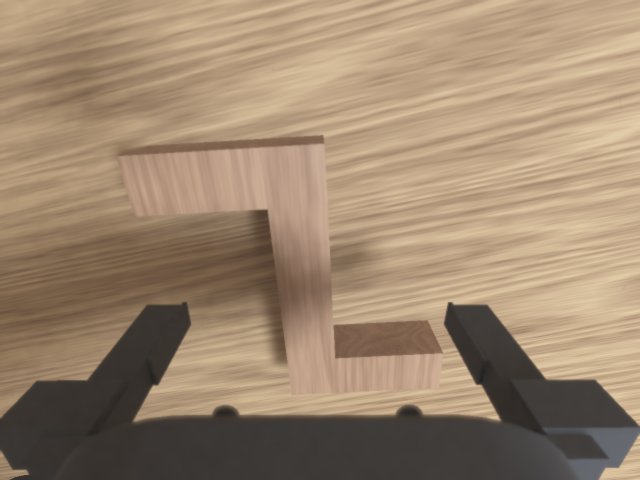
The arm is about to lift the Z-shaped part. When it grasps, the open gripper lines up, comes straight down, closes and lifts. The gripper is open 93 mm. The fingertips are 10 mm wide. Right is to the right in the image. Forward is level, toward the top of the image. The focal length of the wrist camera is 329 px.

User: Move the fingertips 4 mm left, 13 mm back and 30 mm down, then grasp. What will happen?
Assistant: The fingers miss it, and close on air.

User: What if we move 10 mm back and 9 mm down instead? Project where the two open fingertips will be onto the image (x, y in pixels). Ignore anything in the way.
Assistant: [201, 318] and [433, 318]
